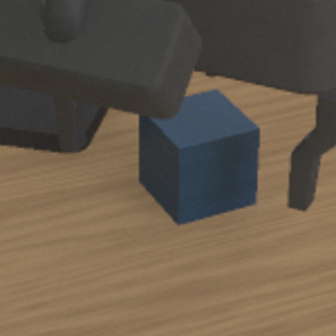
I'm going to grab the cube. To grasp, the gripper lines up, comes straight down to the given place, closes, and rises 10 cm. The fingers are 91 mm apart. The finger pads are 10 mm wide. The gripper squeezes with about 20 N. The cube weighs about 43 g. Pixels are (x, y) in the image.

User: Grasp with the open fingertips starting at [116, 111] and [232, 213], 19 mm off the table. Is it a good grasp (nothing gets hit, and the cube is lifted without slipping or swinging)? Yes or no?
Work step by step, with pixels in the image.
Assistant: Way in: clear.
The fingers overlap it by 18 mm from their tips.
Width at the pads: 36 mm
Once gripped, the pads press on it about 5° from head-on.
Weight: about 43 g
Center of mass: [198, 155], 12 mm horizontally from the middle of where it's gripped
The pads can hold that.
Answer: Yes
